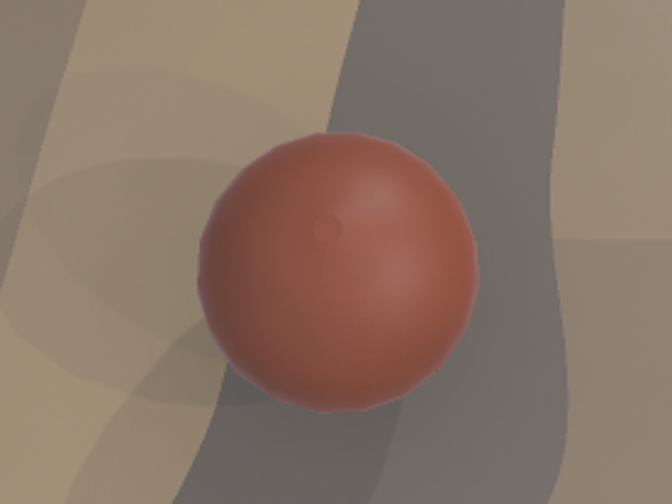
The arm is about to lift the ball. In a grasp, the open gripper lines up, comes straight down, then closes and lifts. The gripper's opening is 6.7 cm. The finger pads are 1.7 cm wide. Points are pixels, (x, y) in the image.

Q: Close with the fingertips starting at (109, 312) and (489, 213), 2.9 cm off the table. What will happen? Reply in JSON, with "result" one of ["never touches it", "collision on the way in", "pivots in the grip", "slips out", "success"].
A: {"result": "success"}
